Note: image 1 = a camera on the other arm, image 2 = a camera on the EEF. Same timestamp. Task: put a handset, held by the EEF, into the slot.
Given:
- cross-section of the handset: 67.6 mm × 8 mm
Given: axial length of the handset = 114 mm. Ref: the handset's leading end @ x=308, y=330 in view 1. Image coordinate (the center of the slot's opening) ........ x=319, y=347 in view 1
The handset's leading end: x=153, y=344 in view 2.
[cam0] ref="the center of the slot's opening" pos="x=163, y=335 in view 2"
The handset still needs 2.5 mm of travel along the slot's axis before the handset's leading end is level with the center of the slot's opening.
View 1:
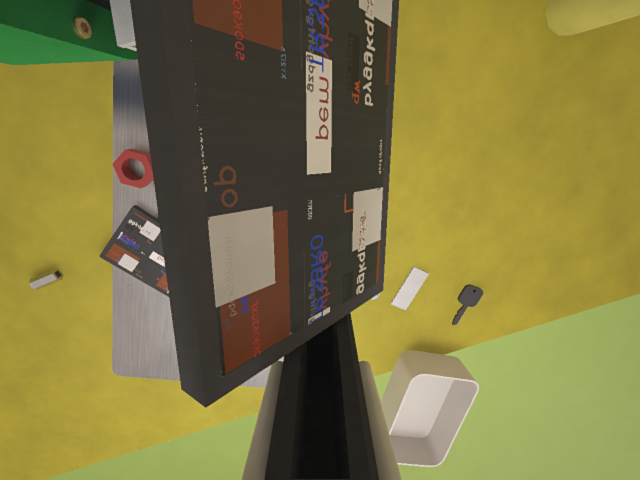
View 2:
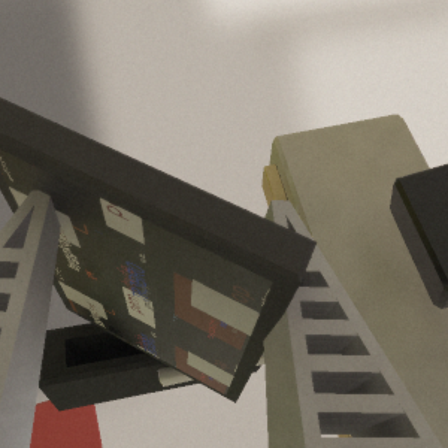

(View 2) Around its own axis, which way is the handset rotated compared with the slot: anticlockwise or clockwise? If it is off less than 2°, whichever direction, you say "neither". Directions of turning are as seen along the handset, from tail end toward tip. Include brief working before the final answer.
Across its tip, its midline runs from x=75, y=301 to x=238, y=390
Matched to the slot, that would run from x=58, y=362 to x=243, y=326
So it's rolled about 38° clockwise
So: Clockwise
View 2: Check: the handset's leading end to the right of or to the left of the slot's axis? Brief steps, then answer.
Tip at x=153, y=344, slot at x=163, y=335
Gap along the axis ≈ 2.5 mm
Pushed straight in, it lands at x=153, y=346
Its miss has a component of 9.4 px to the left
Scale that way ≈ 2.79 px/mm
Offset = 9.4 / 2.79 = 3.4 mm
So: Left
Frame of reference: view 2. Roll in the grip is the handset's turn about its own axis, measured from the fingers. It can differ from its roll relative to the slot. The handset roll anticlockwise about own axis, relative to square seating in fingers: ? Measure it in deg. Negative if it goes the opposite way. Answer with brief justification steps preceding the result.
Across its tip, its midline runs from x=75, y=301 to x=238, y=390
Square in the fingers, that would run from x=59, y=343 to x=246, y=345
So it's rolled about 27° clockwise
So: -27
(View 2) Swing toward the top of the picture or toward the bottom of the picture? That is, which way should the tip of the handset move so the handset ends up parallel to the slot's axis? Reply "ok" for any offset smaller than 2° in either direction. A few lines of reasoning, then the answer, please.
Tip at x=153, y=344
50 mm back along its center line: x=146, y=297
If it were straight, that would be at x=155, y=295
The difference has a component of 1.8 px toward the bottom of the picture
At about 3.59 px/mm, that's 1.8 / 3.59 = 0.5 mm
Its tail end leans asin(0.5 / 50) = 1° that way, so its tip points toward the top of the picture
So: ok
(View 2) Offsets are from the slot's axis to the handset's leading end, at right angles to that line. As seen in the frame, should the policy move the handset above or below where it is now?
Above
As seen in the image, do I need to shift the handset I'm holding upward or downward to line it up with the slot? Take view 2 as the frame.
upward
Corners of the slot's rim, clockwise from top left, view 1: x=306, y=288, x=333, y=288, x=350, y=478, x=290, y=478
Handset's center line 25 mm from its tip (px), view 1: x=307, y=237
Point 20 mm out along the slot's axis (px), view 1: x=320, y=274
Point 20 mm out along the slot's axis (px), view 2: x=164, y=318
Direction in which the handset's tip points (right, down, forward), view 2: [-0.03, 0.58, 0.81]
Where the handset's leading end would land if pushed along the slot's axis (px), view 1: x=308, y=338
